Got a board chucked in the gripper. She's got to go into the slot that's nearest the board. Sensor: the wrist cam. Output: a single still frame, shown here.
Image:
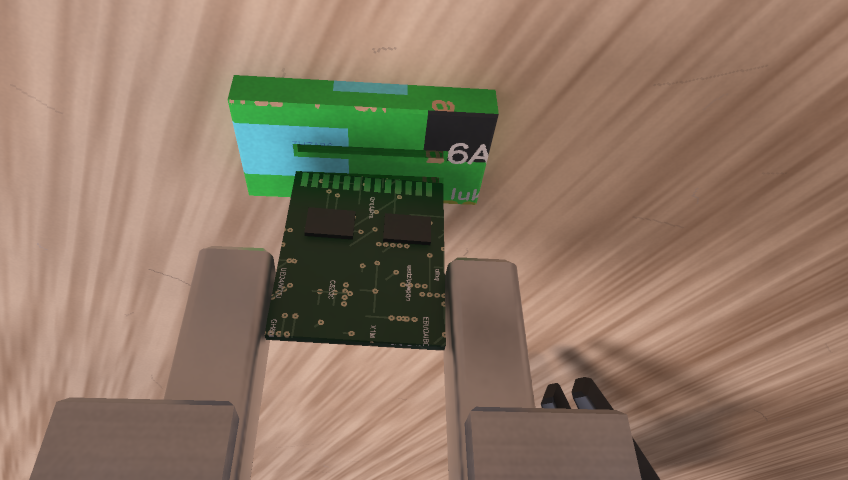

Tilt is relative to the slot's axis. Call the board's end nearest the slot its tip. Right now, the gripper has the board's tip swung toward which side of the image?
Right

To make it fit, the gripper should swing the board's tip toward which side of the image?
Left

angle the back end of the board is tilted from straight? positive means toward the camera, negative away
+2.0°

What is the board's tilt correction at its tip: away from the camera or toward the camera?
The tip needs 2.0° toward the camera.

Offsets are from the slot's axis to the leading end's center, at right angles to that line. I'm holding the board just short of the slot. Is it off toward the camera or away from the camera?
It's off away from the camera.
